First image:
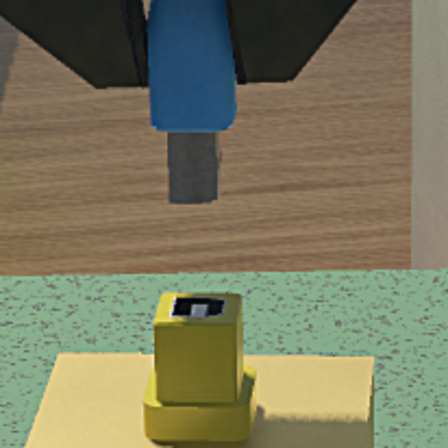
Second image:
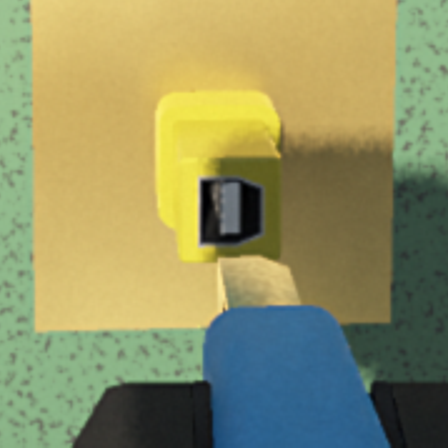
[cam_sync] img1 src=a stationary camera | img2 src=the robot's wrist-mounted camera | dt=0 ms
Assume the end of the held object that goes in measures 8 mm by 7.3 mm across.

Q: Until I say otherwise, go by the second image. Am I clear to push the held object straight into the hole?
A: Yes. It's lined up and straight, so push it straight in.
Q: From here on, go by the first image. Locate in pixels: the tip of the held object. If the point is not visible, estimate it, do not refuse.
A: (195, 196)
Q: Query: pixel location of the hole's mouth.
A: (198, 307)
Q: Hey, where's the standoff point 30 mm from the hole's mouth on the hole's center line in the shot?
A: (193, 121)
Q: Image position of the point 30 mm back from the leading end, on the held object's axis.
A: (190, 4)
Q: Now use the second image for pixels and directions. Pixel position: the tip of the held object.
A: (252, 293)
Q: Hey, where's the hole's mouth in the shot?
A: (230, 211)
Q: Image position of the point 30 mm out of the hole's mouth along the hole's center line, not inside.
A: (271, 367)
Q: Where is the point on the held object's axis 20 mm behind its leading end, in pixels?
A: (288, 431)
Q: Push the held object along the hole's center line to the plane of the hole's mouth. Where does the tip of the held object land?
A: (231, 211)
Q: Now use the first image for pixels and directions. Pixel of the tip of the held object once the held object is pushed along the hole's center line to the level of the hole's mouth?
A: (198, 307)
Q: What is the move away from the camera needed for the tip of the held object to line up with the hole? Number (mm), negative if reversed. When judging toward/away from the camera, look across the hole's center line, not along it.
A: 0.0
